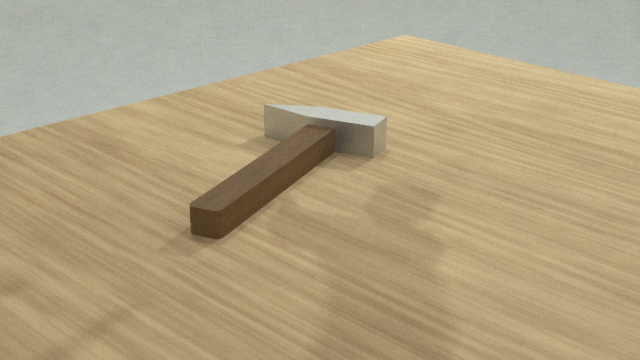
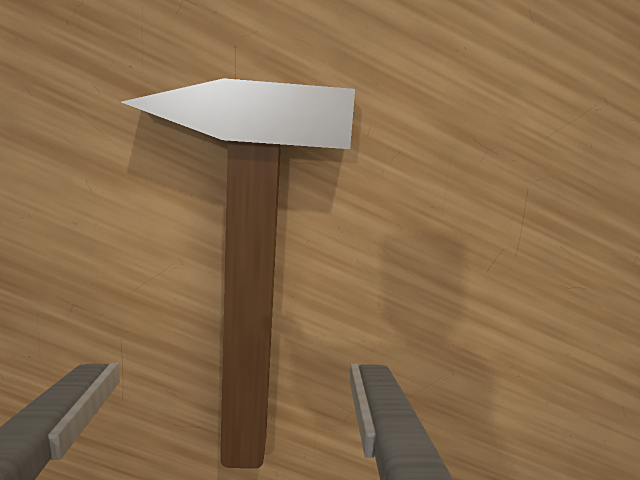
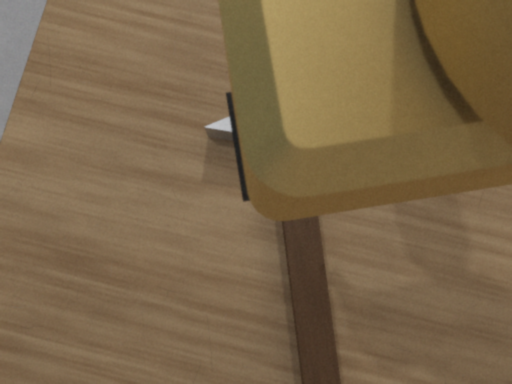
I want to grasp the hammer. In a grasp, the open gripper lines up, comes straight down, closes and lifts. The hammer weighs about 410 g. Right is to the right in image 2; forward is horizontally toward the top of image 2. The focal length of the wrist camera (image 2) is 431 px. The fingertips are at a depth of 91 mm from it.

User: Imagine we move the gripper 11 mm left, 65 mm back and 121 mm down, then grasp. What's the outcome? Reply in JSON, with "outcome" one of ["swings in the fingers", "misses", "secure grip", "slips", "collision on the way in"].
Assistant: {"outcome": "swings in the fingers"}

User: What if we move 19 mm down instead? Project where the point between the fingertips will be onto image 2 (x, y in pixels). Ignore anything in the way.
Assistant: (247, 332)

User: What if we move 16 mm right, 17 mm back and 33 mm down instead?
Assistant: (311, 363)

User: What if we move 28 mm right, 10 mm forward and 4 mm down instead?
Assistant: (365, 317)

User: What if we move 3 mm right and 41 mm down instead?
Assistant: (264, 302)

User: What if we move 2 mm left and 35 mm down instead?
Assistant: (248, 310)

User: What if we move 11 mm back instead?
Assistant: (238, 418)
